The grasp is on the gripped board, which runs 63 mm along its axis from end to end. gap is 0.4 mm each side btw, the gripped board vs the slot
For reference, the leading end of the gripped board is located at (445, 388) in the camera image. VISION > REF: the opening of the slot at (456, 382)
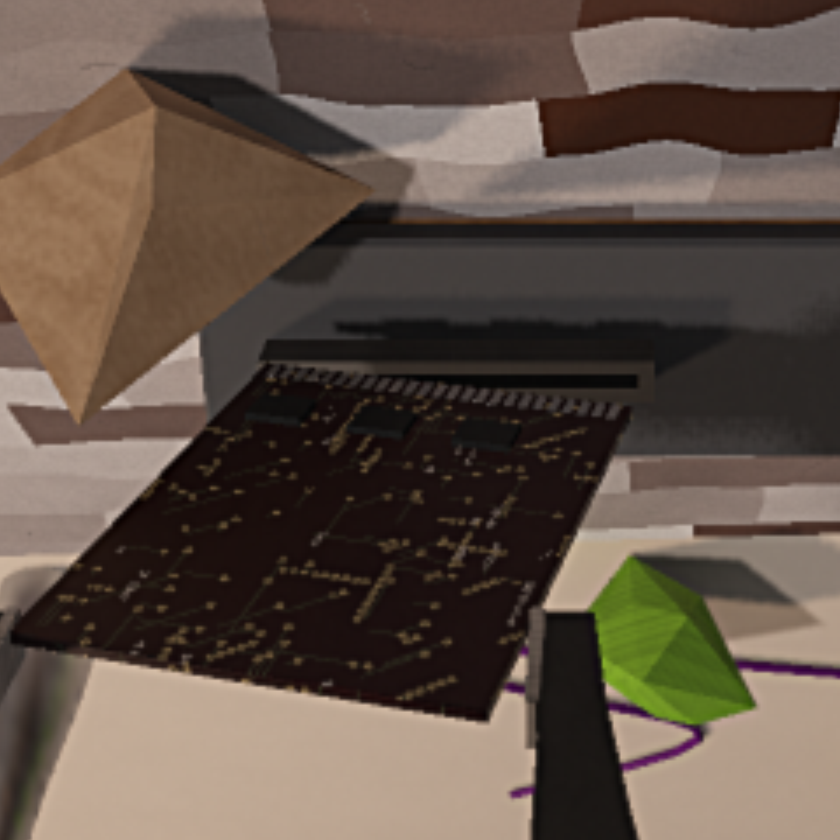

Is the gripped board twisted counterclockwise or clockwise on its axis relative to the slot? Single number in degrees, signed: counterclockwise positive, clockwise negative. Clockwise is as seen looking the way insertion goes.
0
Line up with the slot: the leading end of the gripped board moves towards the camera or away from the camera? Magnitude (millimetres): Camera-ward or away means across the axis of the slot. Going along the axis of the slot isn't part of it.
Away, 5.9 mm
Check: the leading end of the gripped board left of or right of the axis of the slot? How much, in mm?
Left, 1.4 mm
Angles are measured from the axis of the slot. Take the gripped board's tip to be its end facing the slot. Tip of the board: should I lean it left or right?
Left.
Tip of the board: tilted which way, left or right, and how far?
14° to the right
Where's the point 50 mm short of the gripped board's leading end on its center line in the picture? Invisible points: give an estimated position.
(292, 602)
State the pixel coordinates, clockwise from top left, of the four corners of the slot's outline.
(272, 374), (639, 374), (639, 389), (274, 389)
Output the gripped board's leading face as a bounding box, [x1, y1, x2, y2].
[271, 362, 627, 415]
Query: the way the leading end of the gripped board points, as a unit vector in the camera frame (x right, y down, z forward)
[0.24, -0.31, 0.92]
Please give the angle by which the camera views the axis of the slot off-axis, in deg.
29 deg
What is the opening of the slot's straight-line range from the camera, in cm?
24.0 cm
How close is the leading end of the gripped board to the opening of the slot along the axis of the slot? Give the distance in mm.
12.8 mm
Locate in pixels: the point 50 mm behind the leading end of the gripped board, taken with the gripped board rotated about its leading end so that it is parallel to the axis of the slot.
(400, 618)
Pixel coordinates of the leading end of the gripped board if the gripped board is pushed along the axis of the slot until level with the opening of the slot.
(453, 344)
